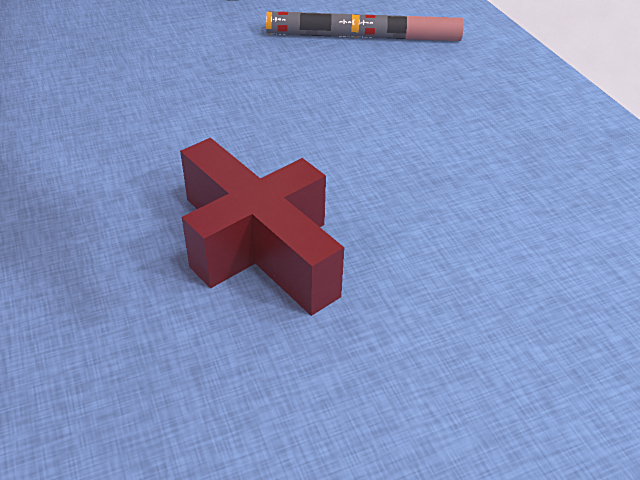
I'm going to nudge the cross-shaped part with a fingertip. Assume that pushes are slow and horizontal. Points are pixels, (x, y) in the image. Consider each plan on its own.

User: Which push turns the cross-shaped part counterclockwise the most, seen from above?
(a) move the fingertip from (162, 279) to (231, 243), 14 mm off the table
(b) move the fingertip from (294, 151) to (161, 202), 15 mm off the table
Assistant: (b)

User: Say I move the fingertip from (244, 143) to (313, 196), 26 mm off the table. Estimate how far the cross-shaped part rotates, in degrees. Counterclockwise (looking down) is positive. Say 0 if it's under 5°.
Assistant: -30

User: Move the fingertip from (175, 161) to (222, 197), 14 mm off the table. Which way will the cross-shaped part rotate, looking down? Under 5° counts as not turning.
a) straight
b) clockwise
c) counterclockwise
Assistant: a

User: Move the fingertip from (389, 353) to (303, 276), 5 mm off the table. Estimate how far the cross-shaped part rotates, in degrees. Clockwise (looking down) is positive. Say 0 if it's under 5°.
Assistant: 0

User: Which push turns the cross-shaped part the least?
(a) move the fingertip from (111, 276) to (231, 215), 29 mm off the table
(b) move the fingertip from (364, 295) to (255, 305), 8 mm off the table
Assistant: (a)

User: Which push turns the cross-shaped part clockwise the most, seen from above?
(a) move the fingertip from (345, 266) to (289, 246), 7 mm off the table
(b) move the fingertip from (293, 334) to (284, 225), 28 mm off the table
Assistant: (a)
